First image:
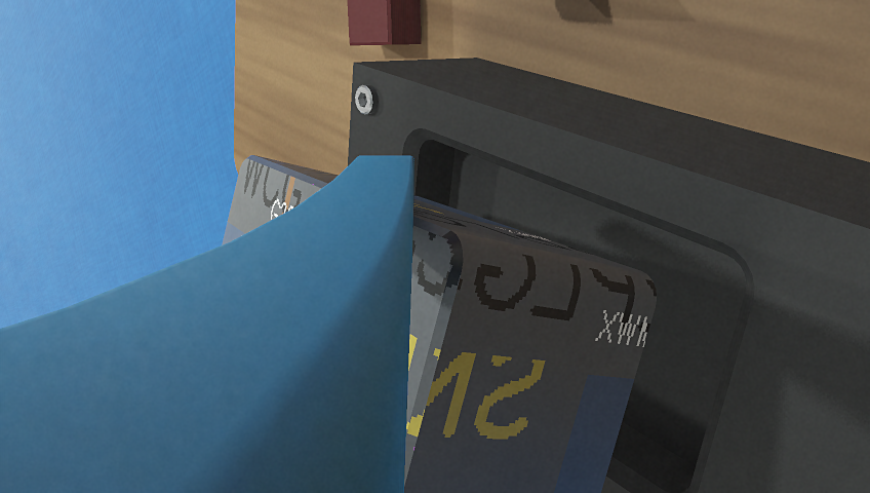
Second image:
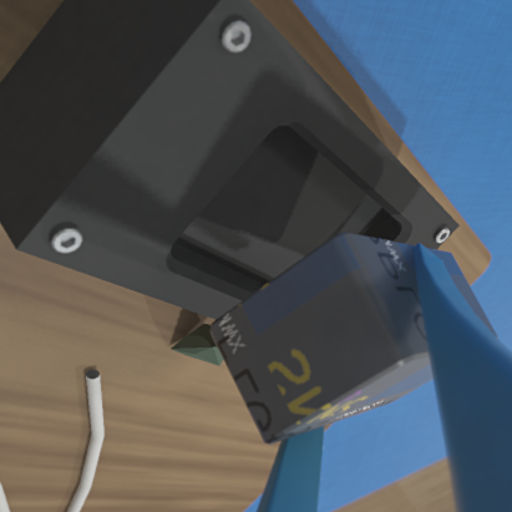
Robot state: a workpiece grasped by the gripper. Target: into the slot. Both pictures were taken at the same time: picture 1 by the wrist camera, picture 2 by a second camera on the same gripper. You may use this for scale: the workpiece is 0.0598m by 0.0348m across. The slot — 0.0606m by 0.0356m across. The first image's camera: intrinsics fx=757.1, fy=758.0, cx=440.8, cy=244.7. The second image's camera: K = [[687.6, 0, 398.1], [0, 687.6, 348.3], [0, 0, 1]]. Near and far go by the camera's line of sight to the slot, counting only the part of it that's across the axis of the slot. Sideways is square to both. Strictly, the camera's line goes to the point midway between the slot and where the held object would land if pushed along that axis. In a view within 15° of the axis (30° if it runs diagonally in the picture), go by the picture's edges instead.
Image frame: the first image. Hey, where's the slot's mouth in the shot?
[528, 301]

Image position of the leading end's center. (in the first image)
[461, 346]

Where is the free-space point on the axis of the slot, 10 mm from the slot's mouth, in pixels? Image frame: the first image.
[481, 317]

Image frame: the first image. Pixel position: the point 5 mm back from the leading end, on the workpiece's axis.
[430, 343]

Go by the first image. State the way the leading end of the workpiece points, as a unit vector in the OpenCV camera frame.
[0.82, 0.16, 0.55]

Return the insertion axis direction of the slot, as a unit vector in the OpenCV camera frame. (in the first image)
[0.74, -0.19, 0.64]

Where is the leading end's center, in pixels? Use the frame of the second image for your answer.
[344, 284]

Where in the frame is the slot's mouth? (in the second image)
[307, 244]

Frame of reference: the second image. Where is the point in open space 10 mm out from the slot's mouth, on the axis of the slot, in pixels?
[331, 271]

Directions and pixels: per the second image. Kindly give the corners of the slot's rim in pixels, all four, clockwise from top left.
[286, 124], [410, 232], [321, 326], [168, 260]

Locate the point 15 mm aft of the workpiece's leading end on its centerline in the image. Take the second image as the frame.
[376, 344]

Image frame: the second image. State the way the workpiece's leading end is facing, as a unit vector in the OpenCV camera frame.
[-0.46, -0.87, 0.14]

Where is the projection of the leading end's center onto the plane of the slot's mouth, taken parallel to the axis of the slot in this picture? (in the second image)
[302, 236]

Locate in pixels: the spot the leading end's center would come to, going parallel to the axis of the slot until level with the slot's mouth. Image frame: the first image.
[544, 315]

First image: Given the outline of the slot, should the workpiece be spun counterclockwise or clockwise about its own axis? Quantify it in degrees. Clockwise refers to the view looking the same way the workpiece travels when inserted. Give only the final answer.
8 degrees clockwise

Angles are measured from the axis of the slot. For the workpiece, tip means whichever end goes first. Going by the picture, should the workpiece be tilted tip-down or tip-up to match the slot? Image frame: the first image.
tip-up

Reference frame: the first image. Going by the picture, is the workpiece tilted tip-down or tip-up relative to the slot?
tip-down

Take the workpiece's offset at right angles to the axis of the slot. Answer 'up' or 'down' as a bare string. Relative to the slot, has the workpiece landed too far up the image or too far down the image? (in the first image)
down

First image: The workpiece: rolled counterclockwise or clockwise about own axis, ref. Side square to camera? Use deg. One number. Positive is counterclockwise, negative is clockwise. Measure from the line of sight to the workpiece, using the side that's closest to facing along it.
-15

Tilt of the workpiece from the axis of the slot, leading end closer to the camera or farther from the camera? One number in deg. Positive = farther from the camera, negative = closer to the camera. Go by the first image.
0

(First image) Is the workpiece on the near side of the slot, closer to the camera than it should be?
Yes
